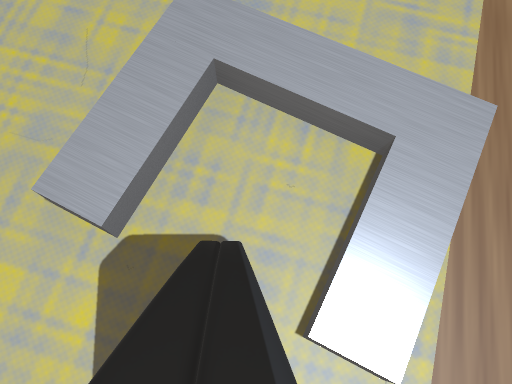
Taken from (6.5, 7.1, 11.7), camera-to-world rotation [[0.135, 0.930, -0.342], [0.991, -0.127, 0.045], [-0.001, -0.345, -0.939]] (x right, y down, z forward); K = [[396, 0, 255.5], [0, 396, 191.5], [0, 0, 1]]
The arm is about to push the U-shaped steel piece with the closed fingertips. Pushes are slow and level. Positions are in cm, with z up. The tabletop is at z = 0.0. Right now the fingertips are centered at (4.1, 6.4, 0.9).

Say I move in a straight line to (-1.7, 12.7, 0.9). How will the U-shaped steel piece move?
It slides, and turns counterclockwise by about 15° (seen from above).
